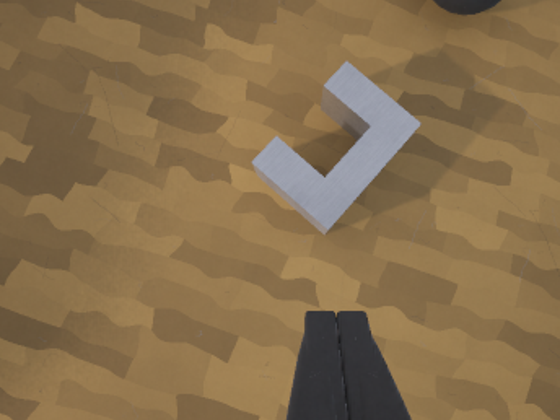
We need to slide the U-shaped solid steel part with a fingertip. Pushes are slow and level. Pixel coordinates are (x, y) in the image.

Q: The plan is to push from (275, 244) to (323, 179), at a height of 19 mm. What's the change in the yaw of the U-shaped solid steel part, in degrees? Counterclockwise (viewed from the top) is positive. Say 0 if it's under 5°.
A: 0
